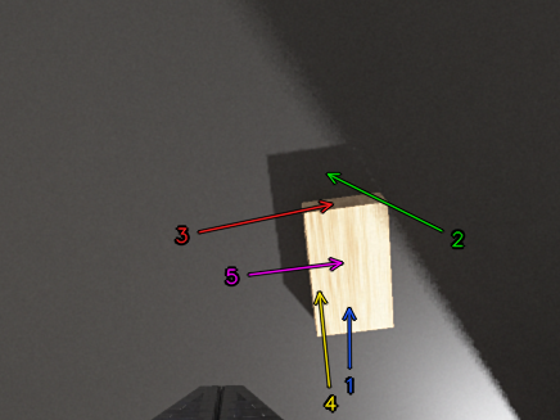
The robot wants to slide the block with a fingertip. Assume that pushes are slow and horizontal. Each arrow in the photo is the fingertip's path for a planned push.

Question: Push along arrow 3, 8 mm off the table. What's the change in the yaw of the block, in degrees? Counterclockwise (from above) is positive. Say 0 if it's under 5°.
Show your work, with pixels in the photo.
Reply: The push goes from (199, 232) to (331, 204).
In the photo, it goes mostly right.
The center of mass is at (347, 265).
The push's line passes above the center of mass.
Pushing right, above the center of mass, turns it clockwise.
Answer: -29
